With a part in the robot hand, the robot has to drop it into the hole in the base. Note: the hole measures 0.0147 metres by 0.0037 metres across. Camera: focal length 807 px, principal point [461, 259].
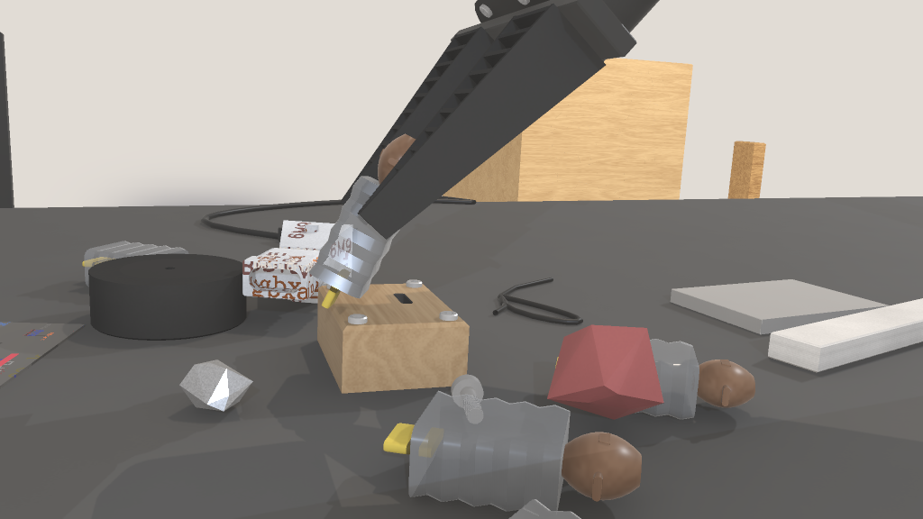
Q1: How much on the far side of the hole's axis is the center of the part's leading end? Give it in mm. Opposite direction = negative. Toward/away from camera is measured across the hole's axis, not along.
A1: -20.0

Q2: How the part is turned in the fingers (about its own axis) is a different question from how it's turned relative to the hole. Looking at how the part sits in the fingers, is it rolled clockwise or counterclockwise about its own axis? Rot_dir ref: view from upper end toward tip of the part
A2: Clockwise

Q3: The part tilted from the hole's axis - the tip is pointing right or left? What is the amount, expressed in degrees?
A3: Left, 26°

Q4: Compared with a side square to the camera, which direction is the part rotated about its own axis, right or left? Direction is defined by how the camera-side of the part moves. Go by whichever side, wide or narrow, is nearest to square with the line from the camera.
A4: Left

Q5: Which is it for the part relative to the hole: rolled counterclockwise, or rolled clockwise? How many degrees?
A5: Clockwise, 20°

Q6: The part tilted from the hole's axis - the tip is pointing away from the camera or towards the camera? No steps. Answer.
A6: Towards

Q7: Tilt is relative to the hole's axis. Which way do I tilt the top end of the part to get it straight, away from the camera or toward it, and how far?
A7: Toward the camera, 3 degrees
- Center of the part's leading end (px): [327, 304]
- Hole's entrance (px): [403, 298]
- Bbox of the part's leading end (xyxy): [320, 299, 334, 309]
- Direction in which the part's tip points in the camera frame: [-0.47, 0.88, 0.09]
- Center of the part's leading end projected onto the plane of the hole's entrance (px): [327, 311]
